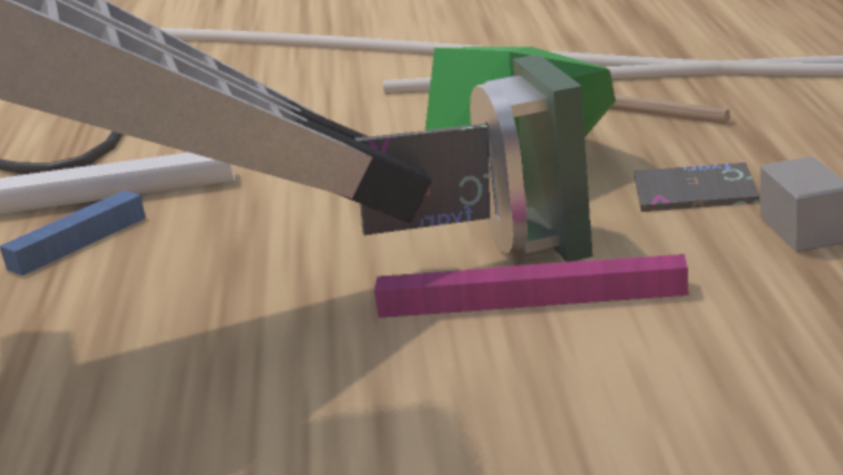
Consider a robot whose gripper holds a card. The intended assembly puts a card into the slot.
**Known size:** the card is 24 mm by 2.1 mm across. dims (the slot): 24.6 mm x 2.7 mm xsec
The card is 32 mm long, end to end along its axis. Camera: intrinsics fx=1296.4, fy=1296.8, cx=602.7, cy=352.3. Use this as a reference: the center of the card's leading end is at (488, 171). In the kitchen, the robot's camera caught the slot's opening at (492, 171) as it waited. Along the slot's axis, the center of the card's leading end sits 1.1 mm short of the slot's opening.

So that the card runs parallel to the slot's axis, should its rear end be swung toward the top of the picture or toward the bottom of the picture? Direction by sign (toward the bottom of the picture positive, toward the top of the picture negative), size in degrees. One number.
5
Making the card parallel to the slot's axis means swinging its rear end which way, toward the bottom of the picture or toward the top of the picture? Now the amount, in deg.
down, 5°
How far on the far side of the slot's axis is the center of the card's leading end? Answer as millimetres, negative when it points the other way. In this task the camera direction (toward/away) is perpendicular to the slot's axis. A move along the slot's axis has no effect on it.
0
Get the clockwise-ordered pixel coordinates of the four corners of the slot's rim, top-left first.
(485, 121), (489, 125), (499, 218), (495, 214)
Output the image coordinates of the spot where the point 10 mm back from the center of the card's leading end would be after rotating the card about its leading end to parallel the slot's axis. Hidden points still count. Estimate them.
(449, 180)
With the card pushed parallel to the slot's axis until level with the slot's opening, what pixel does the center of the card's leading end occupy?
(492, 170)
